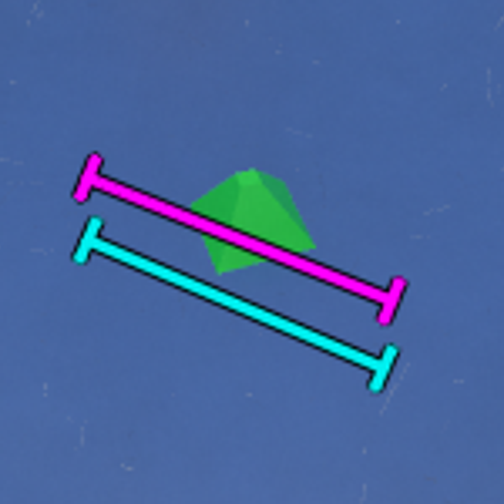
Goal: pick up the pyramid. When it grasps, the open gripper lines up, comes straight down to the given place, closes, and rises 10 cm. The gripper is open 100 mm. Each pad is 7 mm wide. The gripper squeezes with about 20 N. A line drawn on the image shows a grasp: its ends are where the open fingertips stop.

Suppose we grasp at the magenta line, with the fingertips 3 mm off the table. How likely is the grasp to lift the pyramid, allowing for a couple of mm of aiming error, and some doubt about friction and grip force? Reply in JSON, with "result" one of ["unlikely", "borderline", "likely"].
{"result": "unlikely"}
